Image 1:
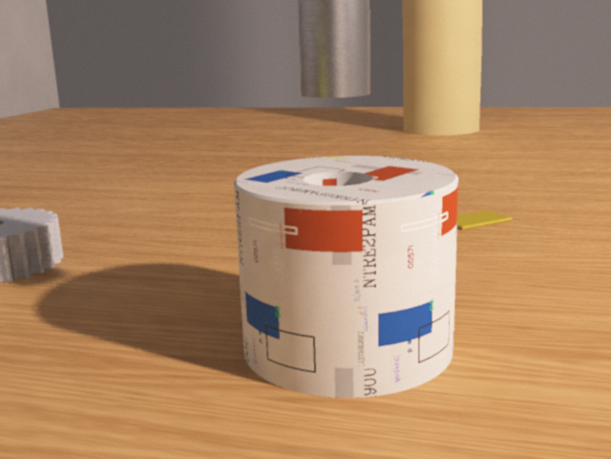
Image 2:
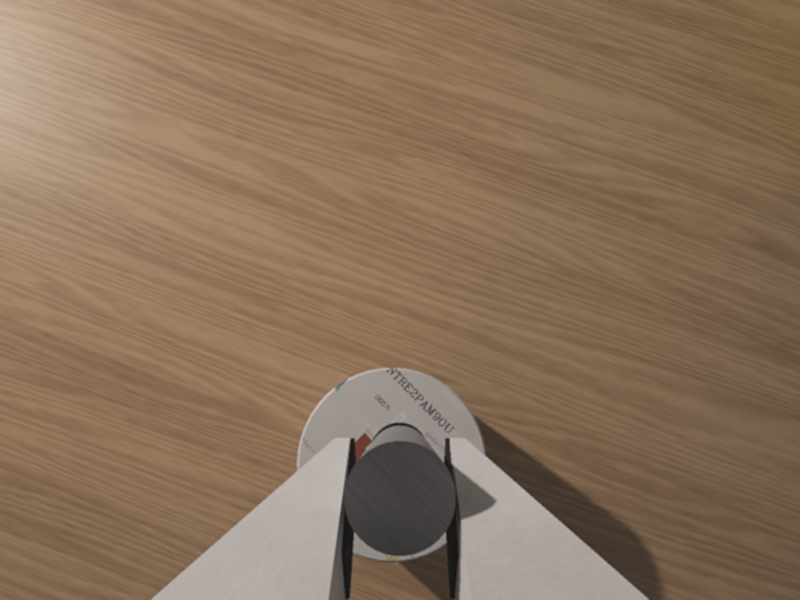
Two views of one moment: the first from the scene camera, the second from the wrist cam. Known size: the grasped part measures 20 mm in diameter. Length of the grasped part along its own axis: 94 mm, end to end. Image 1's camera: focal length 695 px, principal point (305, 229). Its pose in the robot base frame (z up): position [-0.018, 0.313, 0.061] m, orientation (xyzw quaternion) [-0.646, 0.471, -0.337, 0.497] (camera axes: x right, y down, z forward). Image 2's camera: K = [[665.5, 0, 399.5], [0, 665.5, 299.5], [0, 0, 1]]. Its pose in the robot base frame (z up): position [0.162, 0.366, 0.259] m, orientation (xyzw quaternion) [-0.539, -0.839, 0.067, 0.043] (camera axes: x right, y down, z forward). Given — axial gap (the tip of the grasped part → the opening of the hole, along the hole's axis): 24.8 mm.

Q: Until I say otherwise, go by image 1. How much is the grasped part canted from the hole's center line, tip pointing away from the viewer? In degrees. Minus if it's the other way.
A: 0
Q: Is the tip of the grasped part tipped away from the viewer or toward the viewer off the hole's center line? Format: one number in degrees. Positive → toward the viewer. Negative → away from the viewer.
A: 0
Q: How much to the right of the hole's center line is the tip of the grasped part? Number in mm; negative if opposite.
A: -0.2
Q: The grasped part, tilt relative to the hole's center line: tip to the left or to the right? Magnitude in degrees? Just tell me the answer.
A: 0°
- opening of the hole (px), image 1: (337, 178)
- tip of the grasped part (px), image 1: (335, 94)
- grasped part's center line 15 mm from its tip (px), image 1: (334, 40)
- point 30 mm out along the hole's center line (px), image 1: (336, 75)
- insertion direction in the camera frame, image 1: [0.03, 0.96, 0.28]
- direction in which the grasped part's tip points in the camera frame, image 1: [0.03, 0.96, 0.28]
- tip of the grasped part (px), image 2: (400, 457)
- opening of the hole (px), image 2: (399, 451)
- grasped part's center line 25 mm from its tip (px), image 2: (400, 464)
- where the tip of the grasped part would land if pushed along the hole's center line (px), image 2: (400, 452)
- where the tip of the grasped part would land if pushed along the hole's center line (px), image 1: (337, 178)
